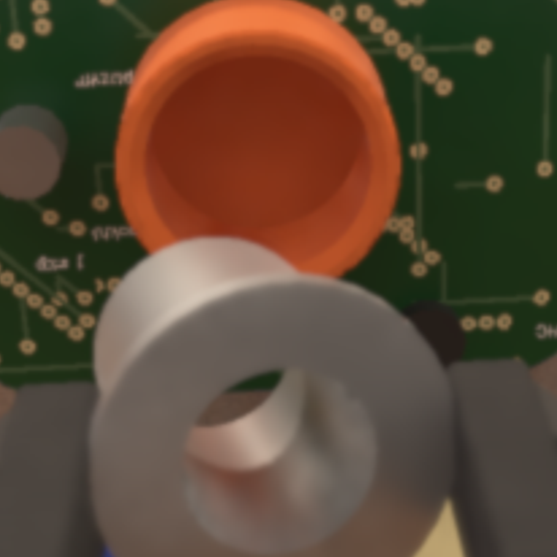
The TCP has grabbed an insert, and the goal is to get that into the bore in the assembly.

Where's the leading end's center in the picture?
(210, 349)
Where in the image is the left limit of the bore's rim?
(143, 171)
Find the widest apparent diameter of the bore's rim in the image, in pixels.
229 px
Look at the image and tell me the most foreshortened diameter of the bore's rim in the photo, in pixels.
217 px
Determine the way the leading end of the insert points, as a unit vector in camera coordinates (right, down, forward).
[-0.27, -0.32, 0.91]
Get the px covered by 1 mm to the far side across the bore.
10.5
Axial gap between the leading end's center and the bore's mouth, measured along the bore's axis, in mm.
22.1 mm
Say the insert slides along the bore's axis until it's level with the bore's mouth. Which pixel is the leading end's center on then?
(213, 249)
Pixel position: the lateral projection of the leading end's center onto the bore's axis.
(262, 260)
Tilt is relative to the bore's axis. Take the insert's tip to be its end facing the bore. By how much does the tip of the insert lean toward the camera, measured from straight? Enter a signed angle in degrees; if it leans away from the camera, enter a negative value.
-6°
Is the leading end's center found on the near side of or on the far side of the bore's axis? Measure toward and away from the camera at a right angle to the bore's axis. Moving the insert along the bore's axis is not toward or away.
far side
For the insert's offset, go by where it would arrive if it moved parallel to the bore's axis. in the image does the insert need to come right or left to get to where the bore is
right
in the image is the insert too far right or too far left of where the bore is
too far left
